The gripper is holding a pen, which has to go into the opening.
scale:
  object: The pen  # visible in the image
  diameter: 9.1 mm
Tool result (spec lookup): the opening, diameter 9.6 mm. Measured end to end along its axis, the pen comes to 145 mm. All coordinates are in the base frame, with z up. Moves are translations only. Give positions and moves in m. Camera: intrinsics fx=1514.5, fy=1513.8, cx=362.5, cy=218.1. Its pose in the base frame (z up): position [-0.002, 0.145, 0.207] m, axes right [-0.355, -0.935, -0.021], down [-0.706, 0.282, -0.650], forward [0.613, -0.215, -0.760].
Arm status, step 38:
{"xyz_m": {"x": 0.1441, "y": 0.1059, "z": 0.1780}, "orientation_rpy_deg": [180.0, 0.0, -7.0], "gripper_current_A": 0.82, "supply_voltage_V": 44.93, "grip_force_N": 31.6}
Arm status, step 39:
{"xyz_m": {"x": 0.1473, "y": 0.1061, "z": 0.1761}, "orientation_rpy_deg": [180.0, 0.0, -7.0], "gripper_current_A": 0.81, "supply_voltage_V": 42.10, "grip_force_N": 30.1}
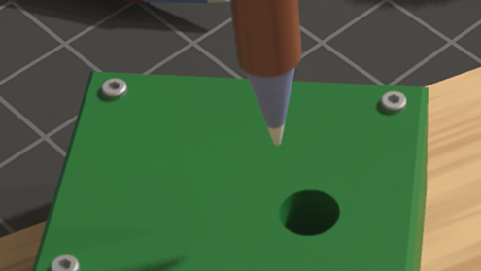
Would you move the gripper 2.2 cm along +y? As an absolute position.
{"x": 0.1473, "y": 0.1281, "z": 0.1761}
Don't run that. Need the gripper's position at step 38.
{"x": 0.1441, "y": 0.1059, "z": 0.1780}
